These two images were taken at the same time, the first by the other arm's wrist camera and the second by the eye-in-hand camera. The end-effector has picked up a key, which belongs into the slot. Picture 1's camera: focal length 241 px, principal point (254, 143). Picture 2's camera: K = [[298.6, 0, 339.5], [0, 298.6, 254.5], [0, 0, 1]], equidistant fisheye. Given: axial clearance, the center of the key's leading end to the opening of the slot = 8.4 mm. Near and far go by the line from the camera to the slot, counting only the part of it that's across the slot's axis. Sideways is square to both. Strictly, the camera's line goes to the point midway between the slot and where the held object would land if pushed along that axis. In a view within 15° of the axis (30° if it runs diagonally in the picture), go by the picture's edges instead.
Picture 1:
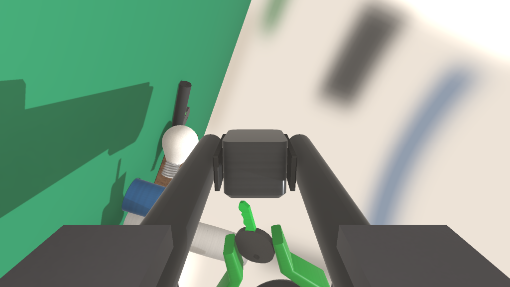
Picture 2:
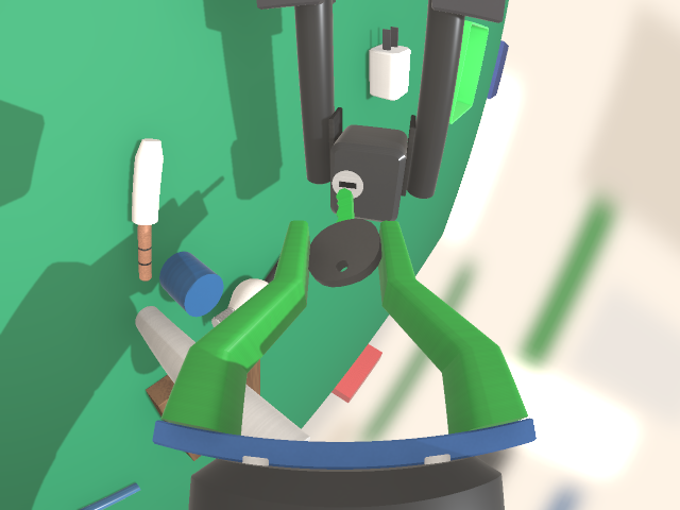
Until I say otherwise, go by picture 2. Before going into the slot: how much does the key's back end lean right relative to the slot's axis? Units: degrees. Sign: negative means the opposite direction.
15
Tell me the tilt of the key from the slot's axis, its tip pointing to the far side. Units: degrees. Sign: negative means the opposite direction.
-3
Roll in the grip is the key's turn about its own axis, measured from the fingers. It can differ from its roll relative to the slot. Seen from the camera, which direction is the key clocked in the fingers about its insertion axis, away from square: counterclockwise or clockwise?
counterclockwise
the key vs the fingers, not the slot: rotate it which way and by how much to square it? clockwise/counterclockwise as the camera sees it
clockwise, 22°
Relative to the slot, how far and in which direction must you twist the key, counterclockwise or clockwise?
Twist it 22° clockwise.
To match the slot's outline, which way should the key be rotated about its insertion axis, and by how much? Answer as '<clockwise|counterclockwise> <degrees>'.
clockwise 22
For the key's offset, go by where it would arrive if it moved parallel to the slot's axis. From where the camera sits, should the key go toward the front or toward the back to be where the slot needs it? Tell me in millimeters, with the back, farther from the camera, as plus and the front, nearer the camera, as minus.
+1.6 mm
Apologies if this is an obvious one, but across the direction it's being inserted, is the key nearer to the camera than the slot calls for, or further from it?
nearer
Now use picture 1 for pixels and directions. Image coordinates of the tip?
(241, 201)
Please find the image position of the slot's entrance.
(241, 185)
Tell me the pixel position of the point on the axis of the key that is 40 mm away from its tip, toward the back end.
(258, 258)
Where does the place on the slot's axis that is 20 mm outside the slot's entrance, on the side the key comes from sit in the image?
(242, 219)
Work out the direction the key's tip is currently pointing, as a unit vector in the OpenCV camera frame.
[-0.23, -0.91, -0.34]
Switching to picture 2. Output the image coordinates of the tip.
(343, 191)
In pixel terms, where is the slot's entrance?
(347, 185)
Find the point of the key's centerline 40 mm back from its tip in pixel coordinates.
(344, 277)
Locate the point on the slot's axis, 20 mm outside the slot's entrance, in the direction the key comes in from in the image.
(335, 211)
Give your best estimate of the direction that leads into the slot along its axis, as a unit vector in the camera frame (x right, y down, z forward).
[0.23, -0.64, 0.73]
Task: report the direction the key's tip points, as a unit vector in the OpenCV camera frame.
[0.00, -0.76, 0.65]
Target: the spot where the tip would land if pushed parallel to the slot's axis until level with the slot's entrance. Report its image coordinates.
(347, 181)
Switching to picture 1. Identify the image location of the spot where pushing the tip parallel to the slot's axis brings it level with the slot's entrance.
(241, 186)
